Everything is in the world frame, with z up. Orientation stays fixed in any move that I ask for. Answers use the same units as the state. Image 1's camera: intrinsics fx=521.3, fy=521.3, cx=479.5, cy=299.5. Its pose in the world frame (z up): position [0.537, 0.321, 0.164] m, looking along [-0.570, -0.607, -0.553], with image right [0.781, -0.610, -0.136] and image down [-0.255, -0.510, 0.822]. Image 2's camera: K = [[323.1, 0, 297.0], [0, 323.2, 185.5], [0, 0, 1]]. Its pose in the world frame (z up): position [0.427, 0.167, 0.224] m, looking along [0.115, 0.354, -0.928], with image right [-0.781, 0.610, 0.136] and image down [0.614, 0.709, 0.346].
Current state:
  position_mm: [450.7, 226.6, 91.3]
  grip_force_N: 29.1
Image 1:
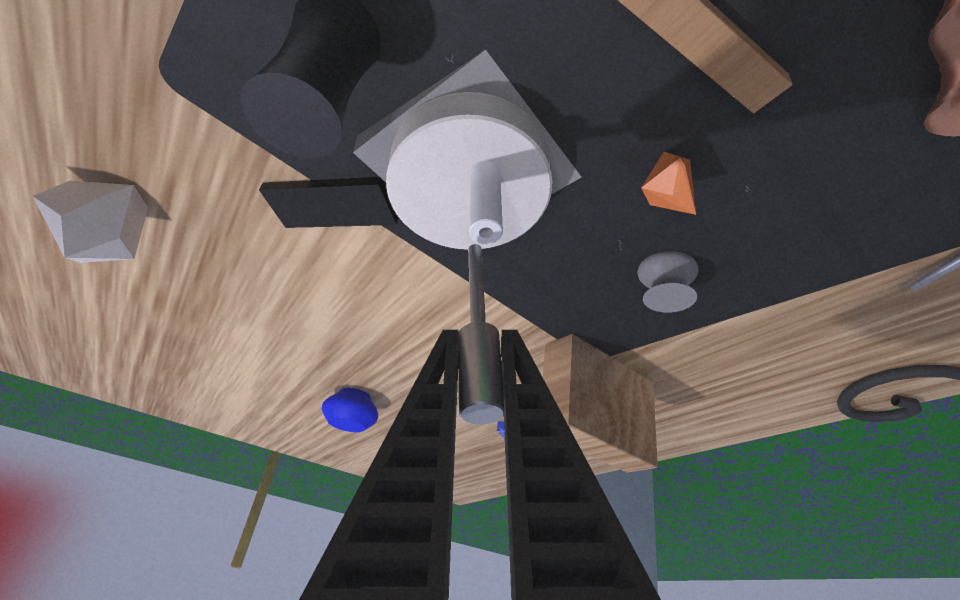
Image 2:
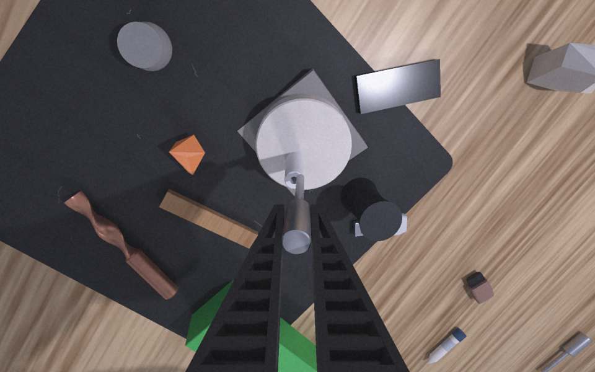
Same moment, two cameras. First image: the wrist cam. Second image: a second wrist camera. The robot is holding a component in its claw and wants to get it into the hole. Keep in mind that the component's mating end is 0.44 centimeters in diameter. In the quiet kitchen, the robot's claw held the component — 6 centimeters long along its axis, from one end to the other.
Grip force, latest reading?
29.1 N
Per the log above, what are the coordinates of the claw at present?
[450.7, 226.6, 91.3]
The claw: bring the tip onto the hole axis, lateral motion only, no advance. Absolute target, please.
[455.7, 227.2, 90.4]
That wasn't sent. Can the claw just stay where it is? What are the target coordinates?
[450.7, 226.6, 91.3]
